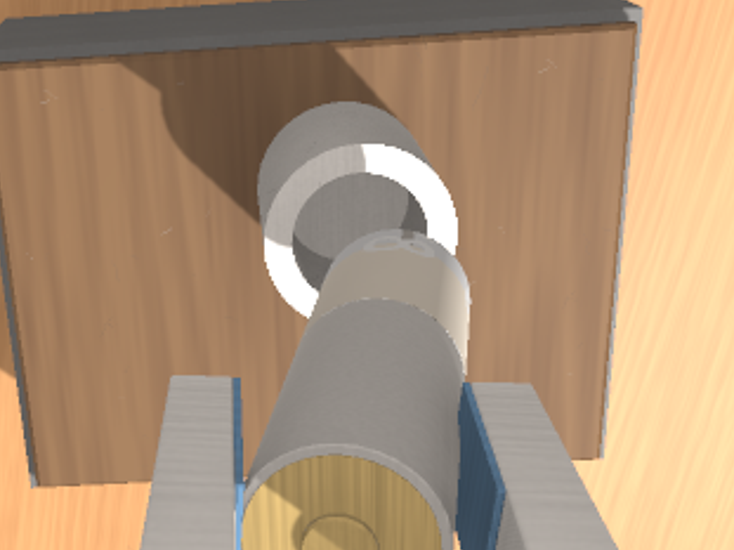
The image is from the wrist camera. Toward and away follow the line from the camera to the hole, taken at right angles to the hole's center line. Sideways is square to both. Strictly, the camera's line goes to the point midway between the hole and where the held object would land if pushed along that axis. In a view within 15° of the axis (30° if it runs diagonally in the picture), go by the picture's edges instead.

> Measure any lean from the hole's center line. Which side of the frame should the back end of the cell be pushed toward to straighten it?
Right
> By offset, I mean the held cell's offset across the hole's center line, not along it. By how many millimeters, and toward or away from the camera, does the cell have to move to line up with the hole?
3 mm toward the camera.
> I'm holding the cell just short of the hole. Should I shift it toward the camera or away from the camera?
I should shift it toward the camera.
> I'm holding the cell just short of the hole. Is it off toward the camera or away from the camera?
It's off away from the camera.
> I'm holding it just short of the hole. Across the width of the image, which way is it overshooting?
To the right.
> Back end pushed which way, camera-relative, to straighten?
Away from the camera.
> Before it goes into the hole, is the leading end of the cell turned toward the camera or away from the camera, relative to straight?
away
